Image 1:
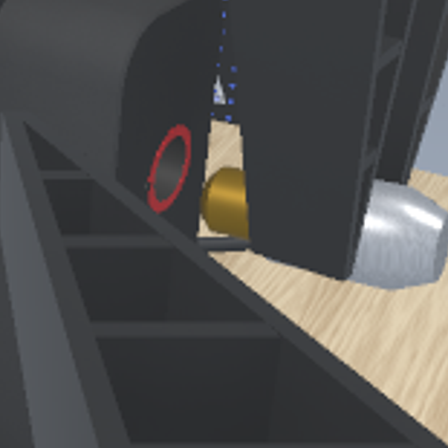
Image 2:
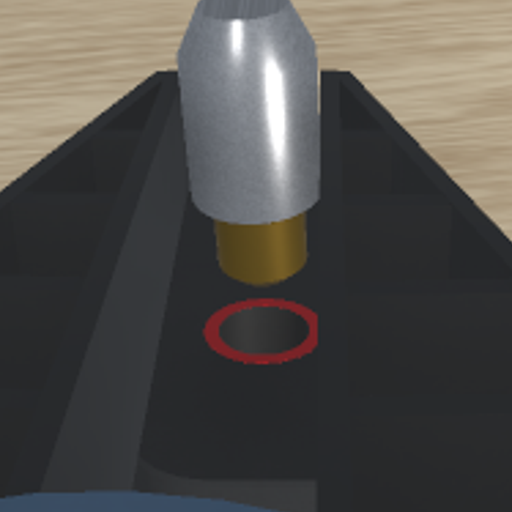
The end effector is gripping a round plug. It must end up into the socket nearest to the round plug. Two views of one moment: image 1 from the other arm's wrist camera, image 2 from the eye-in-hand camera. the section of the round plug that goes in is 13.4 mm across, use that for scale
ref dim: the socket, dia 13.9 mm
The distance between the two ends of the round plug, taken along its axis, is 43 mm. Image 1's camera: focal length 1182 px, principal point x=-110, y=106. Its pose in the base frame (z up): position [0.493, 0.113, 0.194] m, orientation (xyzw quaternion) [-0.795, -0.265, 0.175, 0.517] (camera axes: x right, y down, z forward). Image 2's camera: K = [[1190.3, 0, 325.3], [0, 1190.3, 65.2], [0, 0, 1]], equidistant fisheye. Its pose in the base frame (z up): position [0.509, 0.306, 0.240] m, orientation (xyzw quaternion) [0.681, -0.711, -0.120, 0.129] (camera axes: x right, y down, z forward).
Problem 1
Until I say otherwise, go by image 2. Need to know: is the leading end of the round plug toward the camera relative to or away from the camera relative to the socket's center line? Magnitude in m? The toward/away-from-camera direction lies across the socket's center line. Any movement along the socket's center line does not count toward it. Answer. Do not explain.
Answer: Away, 0.0033 m

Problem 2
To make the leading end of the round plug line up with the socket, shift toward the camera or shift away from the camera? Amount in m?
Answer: Toward, 0.0033 m

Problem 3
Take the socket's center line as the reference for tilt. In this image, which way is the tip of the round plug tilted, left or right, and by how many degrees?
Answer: Right, 3 degrees

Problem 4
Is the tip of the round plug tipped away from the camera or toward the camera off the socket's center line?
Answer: Away

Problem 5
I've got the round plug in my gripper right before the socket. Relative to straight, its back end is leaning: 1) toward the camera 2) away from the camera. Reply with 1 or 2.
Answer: 1
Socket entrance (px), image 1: x=170, y=168
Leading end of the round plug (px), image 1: x=210, y=196
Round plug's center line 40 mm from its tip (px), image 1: x=424, y=243
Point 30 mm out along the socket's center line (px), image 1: x=317, y=214
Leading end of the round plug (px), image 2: x=263, y=268
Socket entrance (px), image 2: x=264, y=330
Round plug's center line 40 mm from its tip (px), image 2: x=244, y=23
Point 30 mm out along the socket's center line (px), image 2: x=259, y=150
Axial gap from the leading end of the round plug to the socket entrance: 0.0090 m
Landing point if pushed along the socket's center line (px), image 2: x=265, y=318
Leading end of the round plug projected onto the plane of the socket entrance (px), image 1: x=168, y=183

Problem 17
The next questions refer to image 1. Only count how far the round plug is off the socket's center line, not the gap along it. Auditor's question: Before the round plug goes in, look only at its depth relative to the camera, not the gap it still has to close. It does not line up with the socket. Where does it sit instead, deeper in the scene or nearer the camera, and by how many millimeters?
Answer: Deeper in the scene, 1.5 mm

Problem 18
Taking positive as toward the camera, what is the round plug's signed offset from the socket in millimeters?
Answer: -1.5 mm
